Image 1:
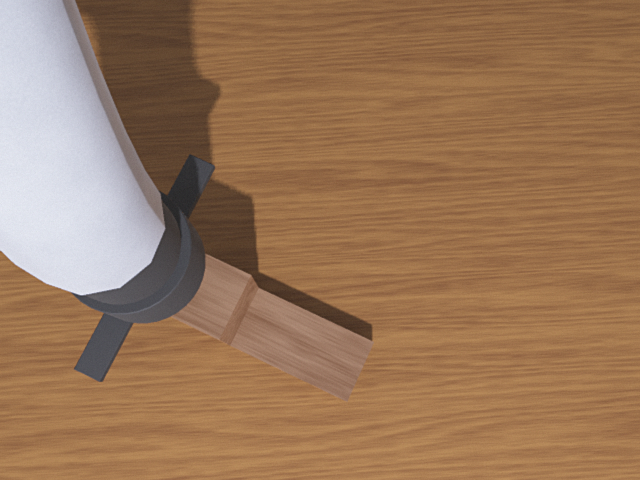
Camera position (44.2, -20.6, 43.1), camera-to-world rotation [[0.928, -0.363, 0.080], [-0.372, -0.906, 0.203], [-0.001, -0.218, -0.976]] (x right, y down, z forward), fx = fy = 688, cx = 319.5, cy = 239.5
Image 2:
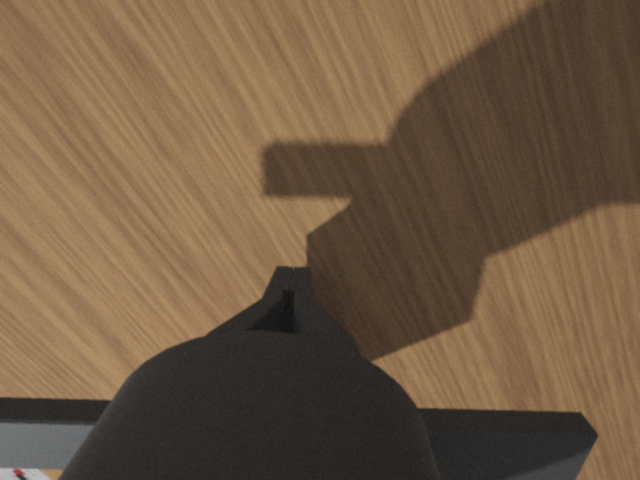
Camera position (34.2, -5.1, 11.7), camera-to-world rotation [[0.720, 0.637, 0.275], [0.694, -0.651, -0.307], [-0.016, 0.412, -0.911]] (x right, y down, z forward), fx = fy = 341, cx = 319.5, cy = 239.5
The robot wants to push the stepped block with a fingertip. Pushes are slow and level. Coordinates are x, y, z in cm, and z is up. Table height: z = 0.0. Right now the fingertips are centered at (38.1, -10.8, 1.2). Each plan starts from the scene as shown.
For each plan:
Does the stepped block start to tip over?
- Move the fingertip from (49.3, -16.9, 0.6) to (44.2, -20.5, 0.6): No.
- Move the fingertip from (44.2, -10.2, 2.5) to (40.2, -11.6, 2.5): No.
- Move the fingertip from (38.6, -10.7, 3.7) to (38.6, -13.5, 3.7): No.
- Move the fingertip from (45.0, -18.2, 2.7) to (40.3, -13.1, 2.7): No.
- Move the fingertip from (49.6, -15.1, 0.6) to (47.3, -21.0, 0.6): No.
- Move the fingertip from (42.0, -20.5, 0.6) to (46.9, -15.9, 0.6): No.
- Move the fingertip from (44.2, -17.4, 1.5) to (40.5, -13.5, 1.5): No.
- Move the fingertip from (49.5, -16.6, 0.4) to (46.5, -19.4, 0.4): No.
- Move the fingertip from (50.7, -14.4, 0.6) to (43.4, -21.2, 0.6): No.
